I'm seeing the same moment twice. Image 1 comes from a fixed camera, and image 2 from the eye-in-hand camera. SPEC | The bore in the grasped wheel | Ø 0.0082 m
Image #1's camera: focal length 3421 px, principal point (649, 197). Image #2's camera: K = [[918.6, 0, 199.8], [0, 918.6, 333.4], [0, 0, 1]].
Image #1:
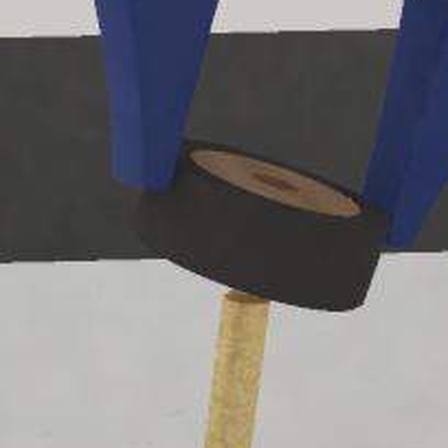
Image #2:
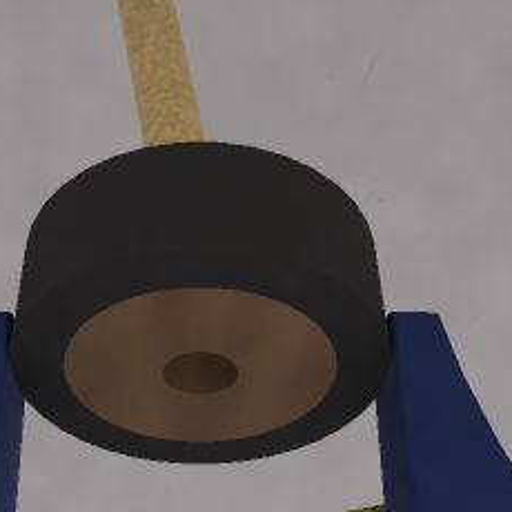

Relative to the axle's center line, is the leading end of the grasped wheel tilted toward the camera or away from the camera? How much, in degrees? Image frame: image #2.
Away, 7.4°
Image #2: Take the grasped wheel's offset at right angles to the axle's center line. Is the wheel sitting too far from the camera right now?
Yes
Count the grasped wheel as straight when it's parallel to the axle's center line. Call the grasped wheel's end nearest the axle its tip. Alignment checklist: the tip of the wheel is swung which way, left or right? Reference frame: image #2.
right
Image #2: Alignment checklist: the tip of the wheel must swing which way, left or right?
left
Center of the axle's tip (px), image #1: (247, 292)
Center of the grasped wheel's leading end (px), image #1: (247, 266)
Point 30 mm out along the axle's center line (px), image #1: (270, 114)
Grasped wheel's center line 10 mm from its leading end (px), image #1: (266, 210)
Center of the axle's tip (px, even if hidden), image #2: (194, 234)
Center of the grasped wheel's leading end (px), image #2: (200, 268)
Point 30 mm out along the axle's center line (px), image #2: (242, 467)
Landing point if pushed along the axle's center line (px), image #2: (194, 240)
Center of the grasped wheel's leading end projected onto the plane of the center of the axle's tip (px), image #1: (243, 290)
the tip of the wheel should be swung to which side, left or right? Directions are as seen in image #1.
right
